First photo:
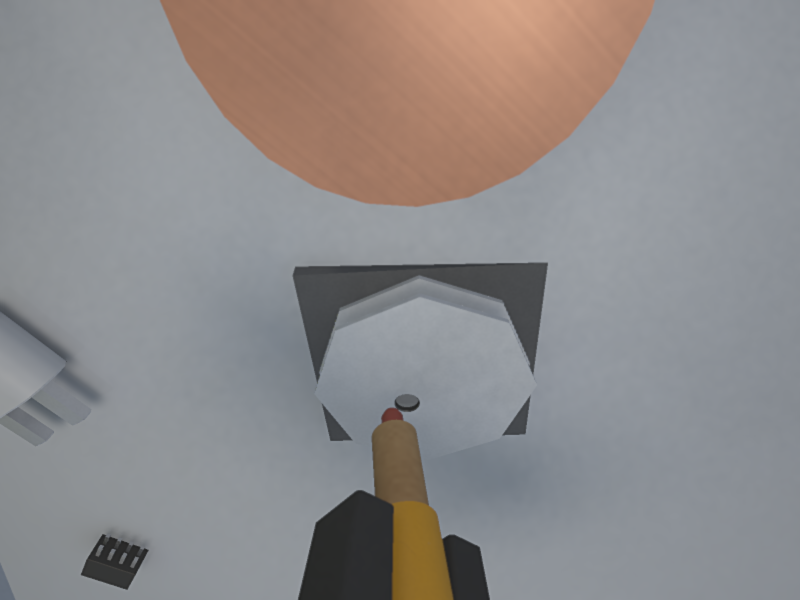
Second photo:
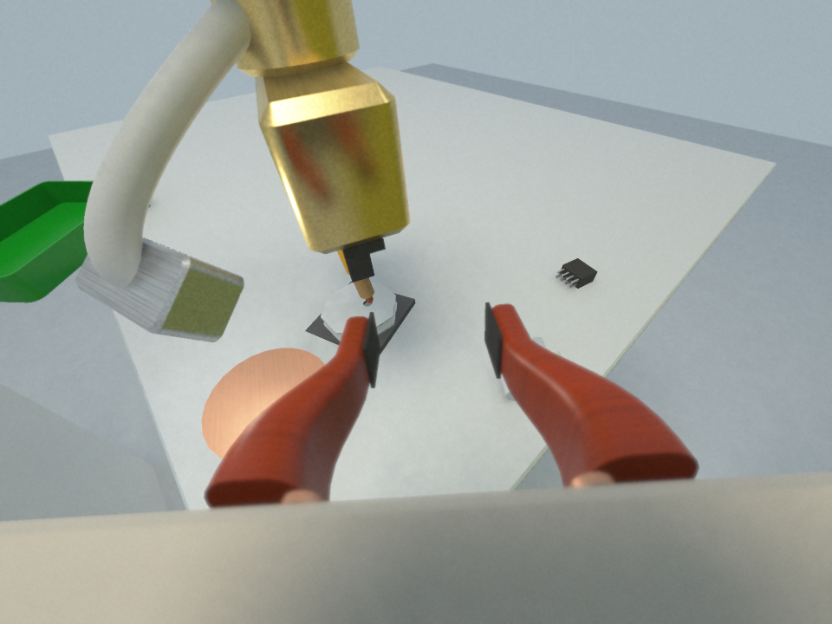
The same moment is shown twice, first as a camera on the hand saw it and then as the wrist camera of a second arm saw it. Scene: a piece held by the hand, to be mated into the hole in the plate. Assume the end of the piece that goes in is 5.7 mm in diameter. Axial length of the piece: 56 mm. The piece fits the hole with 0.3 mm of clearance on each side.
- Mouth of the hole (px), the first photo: [407, 403]
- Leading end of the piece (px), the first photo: [391, 413]
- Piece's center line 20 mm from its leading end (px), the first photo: [398, 476]
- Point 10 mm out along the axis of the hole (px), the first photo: [407, 432]
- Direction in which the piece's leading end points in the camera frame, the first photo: [-0.10, -0.50, 0.86]
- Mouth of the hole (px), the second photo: [367, 303]
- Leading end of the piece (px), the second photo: [370, 301]
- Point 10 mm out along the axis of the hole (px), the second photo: [365, 293]
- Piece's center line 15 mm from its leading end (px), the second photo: [364, 286]
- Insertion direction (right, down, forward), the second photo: [0.08, 0.70, 0.71]
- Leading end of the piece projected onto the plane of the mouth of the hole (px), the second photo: [371, 305]
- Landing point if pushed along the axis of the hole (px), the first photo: [392, 400]
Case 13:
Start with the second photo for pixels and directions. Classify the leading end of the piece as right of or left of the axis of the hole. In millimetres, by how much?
2.3 mm right
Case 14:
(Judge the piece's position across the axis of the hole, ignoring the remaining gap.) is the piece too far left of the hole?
no
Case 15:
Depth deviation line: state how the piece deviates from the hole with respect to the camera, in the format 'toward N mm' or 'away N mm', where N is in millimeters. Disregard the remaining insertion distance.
toward 3.5 mm
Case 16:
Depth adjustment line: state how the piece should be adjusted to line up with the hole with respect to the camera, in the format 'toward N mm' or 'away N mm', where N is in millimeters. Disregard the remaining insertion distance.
away 3.5 mm
